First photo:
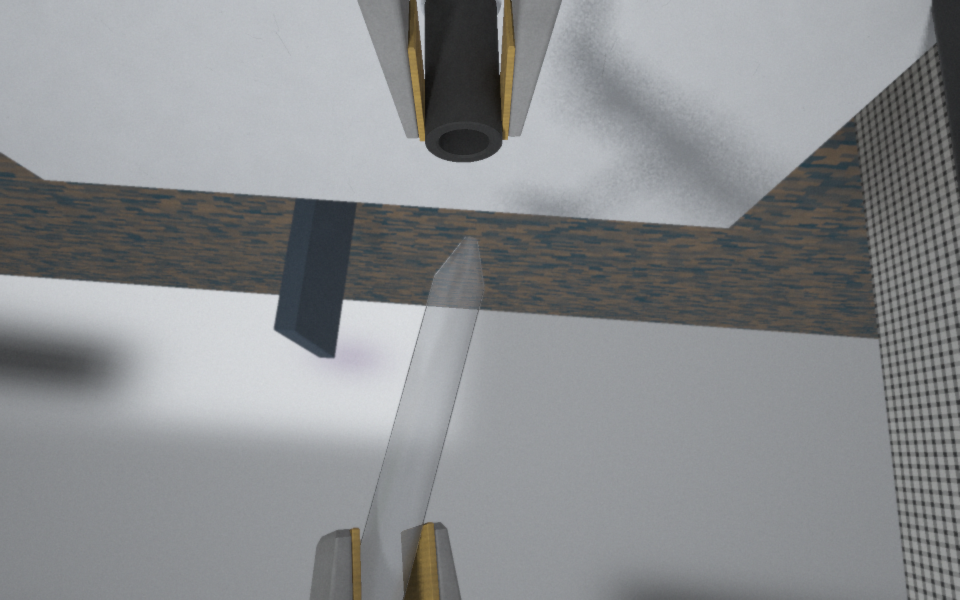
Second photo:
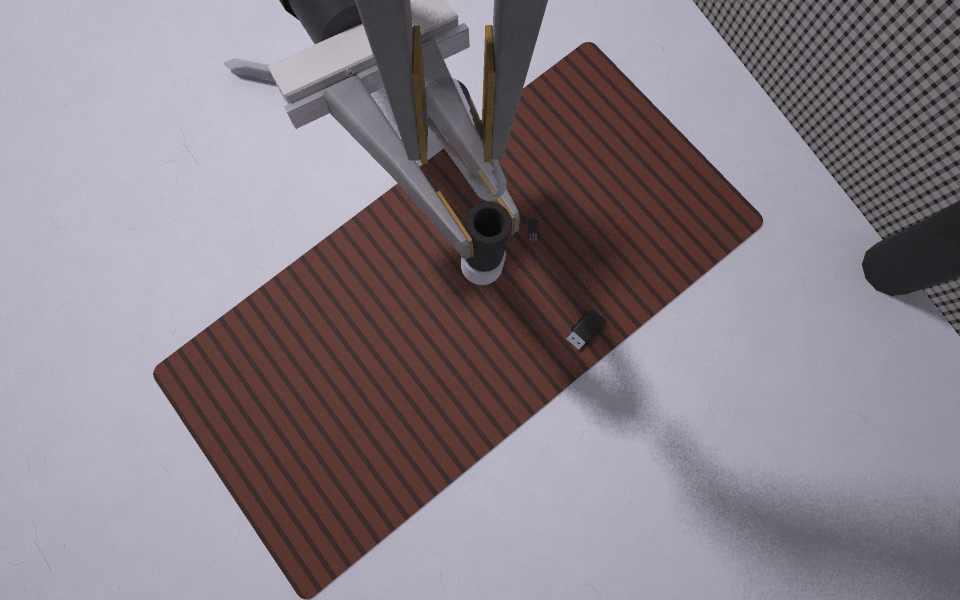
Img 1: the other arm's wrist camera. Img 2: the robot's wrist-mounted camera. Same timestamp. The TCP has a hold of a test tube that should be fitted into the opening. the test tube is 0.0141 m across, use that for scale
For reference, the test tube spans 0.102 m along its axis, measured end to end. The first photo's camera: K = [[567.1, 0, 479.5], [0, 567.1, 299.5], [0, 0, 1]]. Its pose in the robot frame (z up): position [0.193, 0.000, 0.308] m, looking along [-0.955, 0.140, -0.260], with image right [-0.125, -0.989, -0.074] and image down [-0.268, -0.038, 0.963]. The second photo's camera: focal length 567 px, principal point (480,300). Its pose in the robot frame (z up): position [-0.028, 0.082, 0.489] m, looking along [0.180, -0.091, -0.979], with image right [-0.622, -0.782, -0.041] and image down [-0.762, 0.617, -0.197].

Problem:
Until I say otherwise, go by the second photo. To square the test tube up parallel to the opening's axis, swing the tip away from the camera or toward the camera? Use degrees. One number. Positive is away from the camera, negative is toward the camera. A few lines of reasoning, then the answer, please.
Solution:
Tip at (493,191)
50 mm back along its center line: (475,159)
If it were straight, that would be at (504,131)
The difference has a component of 29.3 px toward the camera
At about 2.52 px/mm, that's 29.3 / 2.52 = 11.6 mm
Its tail end leans asin(11.6 / 50) = 13° that way, so its tip points away from the camera
Final answer: -13
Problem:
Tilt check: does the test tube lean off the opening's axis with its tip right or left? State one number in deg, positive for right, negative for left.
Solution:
9
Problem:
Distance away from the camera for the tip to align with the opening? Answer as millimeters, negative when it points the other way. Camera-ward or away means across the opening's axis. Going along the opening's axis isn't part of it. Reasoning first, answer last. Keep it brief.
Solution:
The second photo: tip at (493,191), opening at (489,222)
The first photo: tip at (471,238), opening at (464,144)
Let g be the gap along the axis, d the offset away from the second photo's camera, and s the offset to the right in the second photo
s ≈ -0.3 mm
In the second photo it looks 13.8 mm out along the axis: 0.38 g + 0.93 d = 13.8
In the first photo it looks 24.9 mm out along the axis: 0.87 g - 0.38 d + 0.32 s = 24.9
Solving: g = 29.9 mm, d = 2.6 mm
Final answer: -2.6
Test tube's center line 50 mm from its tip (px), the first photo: (422,419)
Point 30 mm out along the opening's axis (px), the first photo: (466,241)
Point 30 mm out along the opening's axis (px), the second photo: (493,196)
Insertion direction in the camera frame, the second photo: [-0.05, 0.24, 0.97]
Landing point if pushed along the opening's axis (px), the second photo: (489,217)
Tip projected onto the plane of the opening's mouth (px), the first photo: (468,140)
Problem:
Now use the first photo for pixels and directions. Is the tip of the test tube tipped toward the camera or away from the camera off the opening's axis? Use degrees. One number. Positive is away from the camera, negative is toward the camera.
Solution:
-4
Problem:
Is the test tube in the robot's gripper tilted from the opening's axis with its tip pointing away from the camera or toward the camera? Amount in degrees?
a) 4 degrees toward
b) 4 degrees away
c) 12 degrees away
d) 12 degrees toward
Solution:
a
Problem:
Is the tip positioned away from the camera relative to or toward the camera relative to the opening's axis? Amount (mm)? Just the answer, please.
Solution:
Toward, 2.2 mm
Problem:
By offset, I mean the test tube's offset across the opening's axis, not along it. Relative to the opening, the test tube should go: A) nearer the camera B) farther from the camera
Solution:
B
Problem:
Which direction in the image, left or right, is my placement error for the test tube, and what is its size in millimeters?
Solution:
Right, 1.4 mm
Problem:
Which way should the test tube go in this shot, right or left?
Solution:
It should go left.
